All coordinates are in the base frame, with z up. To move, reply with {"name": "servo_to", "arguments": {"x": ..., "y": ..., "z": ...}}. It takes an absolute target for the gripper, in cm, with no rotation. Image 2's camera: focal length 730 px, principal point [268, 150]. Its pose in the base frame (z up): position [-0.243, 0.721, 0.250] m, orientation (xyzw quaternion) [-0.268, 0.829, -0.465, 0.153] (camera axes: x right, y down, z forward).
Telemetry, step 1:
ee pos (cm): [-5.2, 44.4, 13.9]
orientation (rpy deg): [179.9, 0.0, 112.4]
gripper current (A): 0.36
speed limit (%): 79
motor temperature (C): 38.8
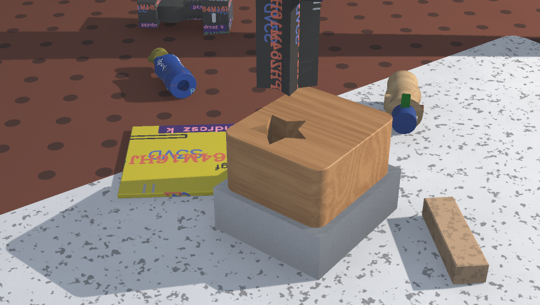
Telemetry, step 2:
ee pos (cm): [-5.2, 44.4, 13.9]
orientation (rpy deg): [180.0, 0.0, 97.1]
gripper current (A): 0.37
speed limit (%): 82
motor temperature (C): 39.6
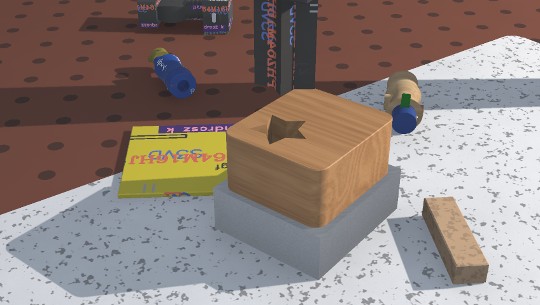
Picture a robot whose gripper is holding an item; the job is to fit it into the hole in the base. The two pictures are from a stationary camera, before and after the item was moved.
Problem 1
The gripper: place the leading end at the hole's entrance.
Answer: {"name": "servo_to", "arguments": {"x": -5.3, "y": 45.0, "z": 11.5}}
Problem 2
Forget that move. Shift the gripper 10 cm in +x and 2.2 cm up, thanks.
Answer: {"name": "servo_to", "arguments": {"x": 4.8, "y": 44.4, "z": 16.1}}
